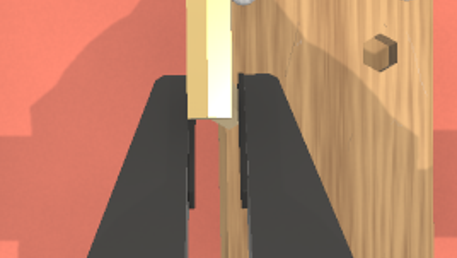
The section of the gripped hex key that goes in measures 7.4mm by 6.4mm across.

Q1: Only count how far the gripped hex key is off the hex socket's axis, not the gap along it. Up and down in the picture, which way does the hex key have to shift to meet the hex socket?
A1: Up

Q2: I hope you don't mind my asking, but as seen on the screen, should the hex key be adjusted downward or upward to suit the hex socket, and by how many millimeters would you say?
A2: Upward, 11.6 mm

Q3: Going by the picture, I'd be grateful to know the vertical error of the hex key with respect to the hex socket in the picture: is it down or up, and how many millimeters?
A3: Down, 11.6 mm

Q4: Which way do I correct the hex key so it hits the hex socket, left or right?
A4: right

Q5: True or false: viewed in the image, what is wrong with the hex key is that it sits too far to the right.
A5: False

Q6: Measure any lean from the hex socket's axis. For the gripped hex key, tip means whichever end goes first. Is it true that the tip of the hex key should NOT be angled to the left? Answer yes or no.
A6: no

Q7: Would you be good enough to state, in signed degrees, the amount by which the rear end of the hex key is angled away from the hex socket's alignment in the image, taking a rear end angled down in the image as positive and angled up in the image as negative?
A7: -3°
